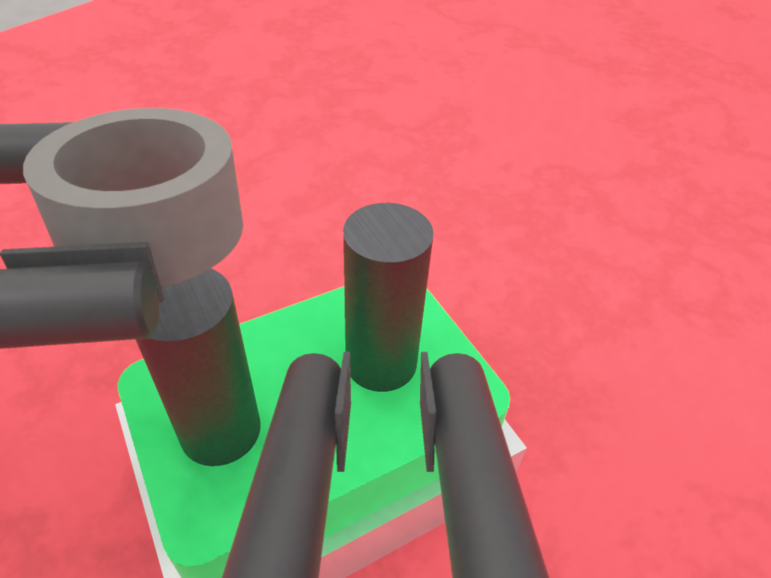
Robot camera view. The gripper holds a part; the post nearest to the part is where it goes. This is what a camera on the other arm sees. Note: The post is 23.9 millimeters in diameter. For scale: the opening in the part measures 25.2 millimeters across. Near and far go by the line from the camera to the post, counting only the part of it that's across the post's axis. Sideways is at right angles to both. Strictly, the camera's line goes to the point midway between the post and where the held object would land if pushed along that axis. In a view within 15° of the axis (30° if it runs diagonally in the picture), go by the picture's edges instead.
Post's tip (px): (179, 300)
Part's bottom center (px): (153, 232)
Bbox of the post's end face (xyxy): [125, 264, 232, 340]
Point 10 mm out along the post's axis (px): (169, 269)
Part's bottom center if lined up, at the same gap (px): (153, 217)
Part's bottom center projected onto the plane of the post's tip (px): (180, 315)
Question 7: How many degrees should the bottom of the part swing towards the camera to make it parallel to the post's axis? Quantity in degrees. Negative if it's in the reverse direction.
-3.7
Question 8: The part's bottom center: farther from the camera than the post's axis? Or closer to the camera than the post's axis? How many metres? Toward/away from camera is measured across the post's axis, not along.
0.0046 m closer
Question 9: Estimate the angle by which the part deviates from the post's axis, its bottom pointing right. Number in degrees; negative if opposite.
-1.9
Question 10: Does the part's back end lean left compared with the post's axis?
No
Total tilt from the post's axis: 4.2 degrees
